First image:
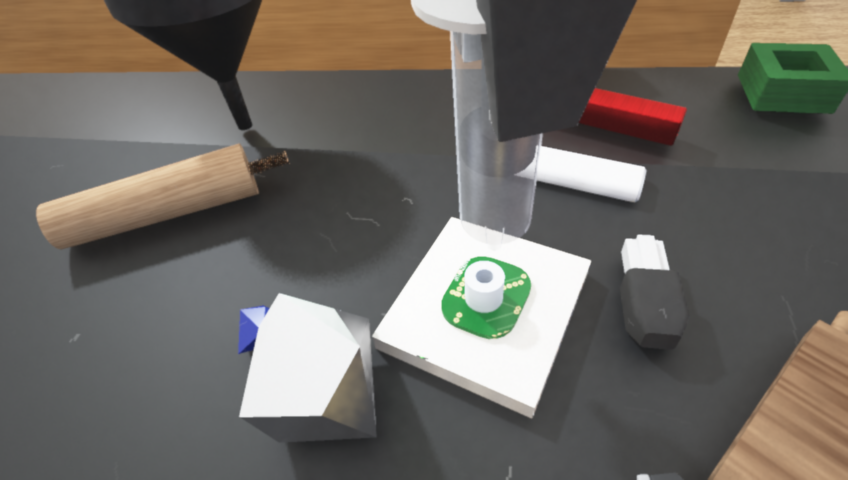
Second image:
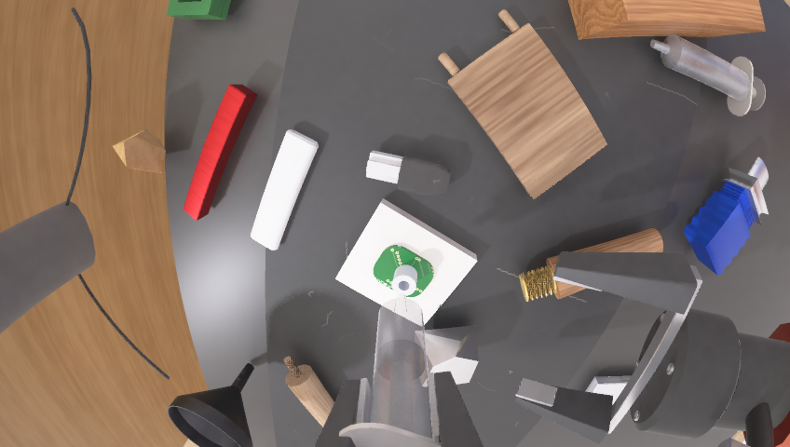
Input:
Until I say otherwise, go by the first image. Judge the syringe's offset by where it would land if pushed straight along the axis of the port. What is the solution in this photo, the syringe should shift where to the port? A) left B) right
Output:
A
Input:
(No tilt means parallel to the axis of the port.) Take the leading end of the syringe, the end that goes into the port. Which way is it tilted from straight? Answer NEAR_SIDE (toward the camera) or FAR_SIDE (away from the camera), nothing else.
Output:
FAR_SIDE
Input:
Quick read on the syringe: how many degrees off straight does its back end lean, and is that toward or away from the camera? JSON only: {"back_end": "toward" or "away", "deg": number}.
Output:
{"back_end": "toward", "deg": 6.6}
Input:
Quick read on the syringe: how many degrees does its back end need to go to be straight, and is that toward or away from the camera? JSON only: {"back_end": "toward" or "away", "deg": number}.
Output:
{"back_end": "away", "deg": 6.6}
